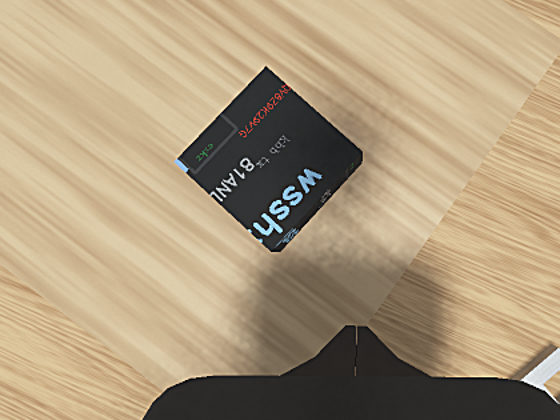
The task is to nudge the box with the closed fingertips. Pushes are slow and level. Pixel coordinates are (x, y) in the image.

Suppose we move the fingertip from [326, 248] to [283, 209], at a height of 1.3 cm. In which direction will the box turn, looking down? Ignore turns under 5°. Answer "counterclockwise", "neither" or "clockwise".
clockwise
